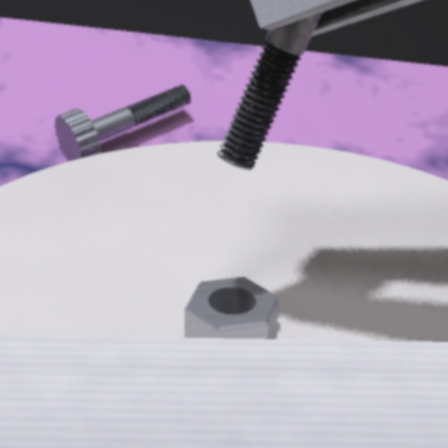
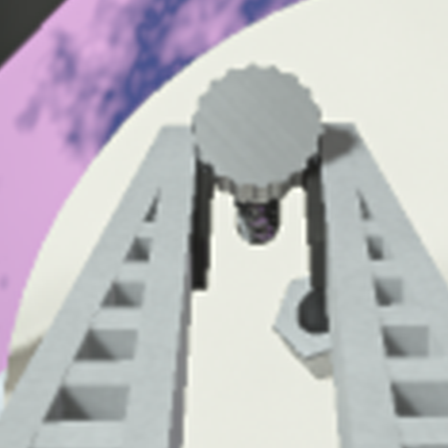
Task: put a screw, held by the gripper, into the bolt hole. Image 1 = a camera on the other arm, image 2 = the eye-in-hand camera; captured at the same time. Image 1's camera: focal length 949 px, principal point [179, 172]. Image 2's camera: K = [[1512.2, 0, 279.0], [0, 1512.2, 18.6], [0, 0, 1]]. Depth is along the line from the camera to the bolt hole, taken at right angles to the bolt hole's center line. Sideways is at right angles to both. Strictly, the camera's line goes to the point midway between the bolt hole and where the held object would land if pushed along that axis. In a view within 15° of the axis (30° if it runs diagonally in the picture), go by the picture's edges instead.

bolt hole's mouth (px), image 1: [232, 300]
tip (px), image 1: [234, 161]
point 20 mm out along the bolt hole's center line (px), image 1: [235, 188]
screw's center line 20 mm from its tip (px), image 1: [290, 33]
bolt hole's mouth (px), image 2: [321, 310]
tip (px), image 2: [258, 224]
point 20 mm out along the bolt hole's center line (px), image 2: [274, 241]
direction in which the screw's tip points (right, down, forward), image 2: [-0.01, 0.43, 0.90]
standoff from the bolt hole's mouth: 24.6 mm
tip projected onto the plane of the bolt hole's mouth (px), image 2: [317, 311]
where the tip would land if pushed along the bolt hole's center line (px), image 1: [230, 302]

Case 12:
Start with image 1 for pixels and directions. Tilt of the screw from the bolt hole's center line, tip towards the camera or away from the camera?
towards

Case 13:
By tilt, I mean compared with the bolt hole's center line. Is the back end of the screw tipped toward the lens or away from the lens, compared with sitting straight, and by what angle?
Away from the lens, 12°
